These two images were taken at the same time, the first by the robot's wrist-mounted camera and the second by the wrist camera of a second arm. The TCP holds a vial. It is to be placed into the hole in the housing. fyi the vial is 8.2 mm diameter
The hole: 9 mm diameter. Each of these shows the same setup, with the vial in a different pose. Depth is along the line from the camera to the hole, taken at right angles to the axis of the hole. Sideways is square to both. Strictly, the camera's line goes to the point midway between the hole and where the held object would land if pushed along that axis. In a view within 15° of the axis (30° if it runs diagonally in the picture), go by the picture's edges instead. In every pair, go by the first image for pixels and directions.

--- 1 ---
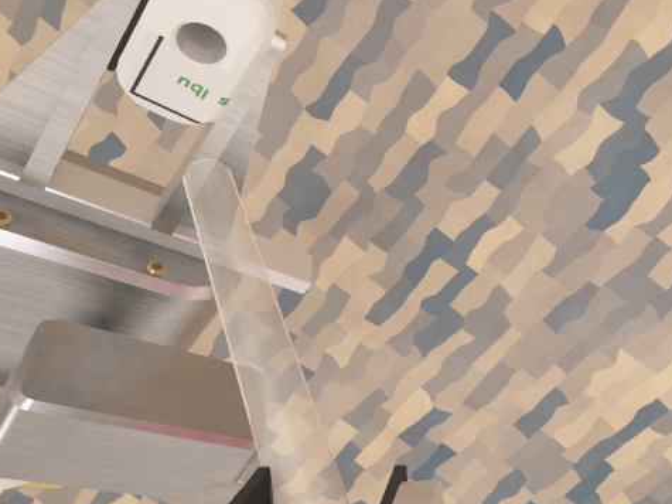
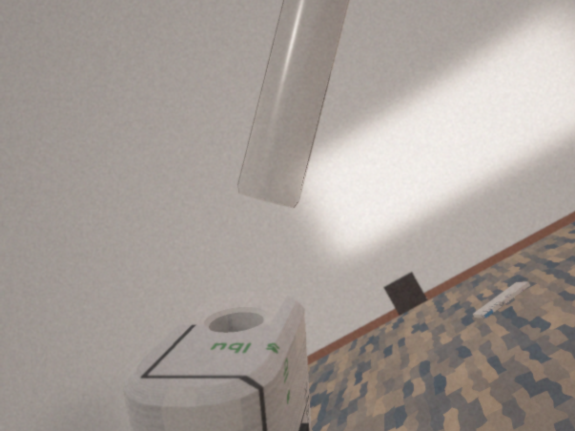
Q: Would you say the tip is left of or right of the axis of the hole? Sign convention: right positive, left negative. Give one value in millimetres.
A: 8

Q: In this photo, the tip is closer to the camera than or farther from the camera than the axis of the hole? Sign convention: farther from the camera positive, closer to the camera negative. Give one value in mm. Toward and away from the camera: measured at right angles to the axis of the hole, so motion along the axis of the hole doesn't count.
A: 12
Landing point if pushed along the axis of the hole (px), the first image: [227, 106]

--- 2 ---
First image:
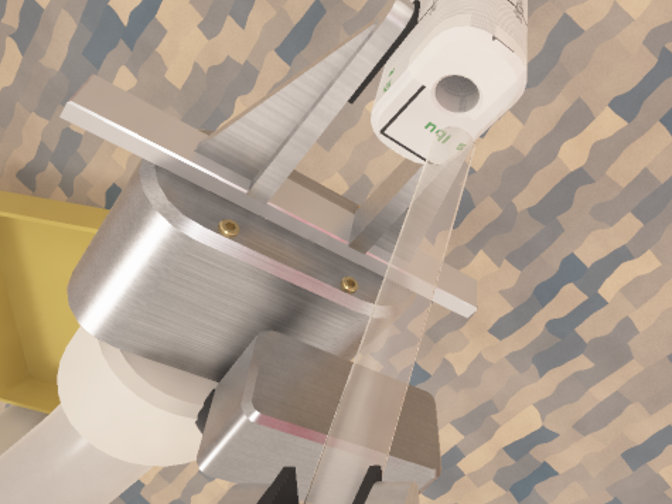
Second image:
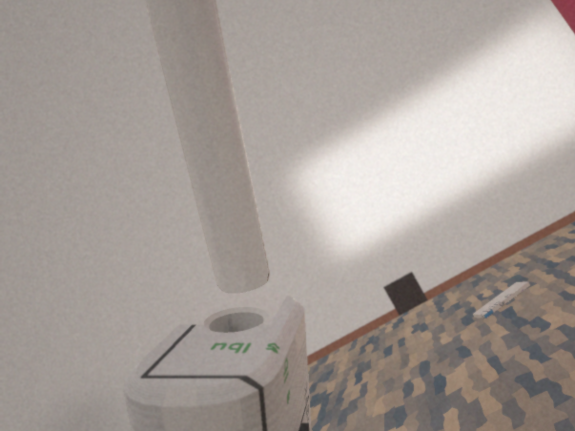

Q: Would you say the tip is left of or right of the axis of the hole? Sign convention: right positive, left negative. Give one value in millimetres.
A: 1

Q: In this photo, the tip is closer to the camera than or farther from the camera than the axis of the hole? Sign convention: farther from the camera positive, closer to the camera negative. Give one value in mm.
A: 5
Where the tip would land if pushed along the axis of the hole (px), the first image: [458, 117]

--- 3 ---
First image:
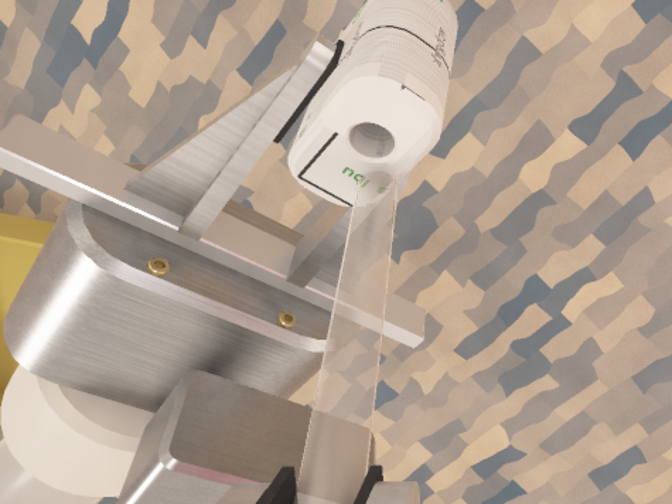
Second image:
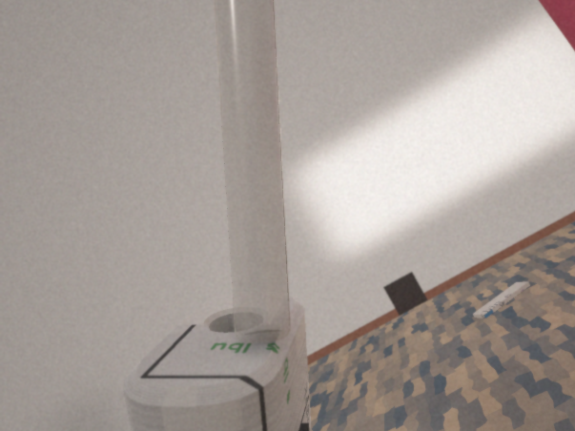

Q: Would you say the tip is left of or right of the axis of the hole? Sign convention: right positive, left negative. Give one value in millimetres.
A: 3

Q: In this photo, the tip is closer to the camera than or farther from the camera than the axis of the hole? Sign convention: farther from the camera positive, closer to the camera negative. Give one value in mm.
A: 10
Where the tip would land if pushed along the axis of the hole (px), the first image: [378, 182]
